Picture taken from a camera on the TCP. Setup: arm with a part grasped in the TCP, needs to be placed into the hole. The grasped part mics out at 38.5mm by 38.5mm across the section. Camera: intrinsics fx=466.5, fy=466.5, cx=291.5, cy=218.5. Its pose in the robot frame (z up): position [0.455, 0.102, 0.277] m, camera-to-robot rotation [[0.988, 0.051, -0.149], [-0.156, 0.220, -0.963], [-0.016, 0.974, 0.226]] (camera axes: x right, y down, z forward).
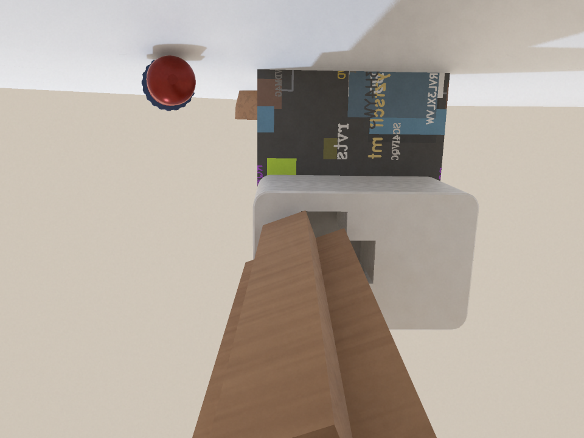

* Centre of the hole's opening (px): [322, 262]
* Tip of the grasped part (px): [302, 265]
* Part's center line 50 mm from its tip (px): [305, 326]
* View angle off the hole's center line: 19 deg
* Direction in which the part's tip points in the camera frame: [0.00, -0.23, 0.97]
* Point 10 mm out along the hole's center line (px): [325, 271]
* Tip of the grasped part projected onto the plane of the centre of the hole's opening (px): [301, 263]
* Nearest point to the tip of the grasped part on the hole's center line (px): [323, 264]
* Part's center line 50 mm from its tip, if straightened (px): [311, 326]
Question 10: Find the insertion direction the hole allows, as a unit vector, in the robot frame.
[-0.19, -0.98, 0.00]
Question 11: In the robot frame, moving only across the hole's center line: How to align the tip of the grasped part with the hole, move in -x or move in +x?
+x
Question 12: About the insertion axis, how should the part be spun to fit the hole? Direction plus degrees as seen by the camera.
CW 21°
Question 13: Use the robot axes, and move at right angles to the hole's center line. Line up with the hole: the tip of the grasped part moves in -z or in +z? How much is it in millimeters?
-z, 0.4 mm
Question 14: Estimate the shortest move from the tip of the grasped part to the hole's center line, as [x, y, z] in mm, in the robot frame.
[7.8, -1.5, -0.4]
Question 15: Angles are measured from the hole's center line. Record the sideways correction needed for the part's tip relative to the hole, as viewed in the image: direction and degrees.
Left, 2°
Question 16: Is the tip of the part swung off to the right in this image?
Yes.
